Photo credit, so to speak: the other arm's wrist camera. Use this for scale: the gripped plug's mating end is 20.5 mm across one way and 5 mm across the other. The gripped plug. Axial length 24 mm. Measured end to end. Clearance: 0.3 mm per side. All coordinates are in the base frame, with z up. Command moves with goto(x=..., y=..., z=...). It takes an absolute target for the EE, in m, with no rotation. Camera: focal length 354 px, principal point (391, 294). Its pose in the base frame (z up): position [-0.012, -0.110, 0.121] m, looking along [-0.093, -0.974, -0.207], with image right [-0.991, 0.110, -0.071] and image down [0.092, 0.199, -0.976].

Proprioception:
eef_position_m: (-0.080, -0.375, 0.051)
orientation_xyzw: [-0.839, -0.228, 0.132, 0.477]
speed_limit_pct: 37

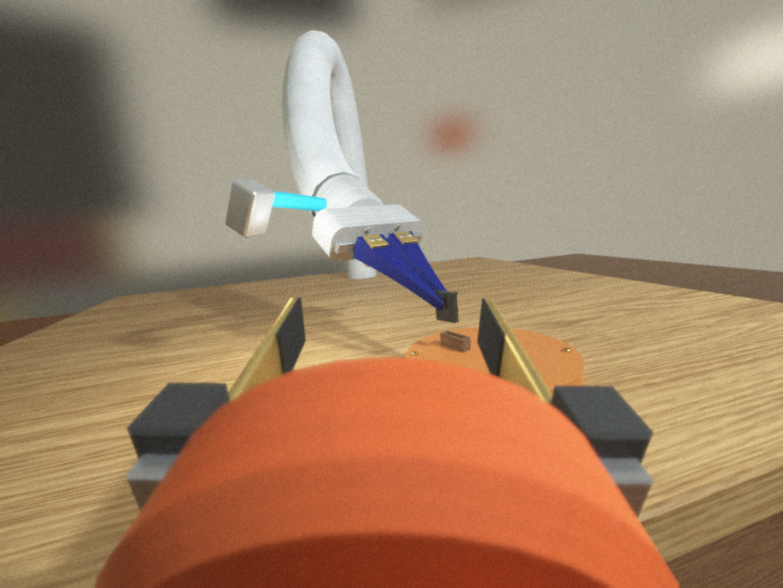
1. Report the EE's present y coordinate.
-0.375
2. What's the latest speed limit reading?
37%
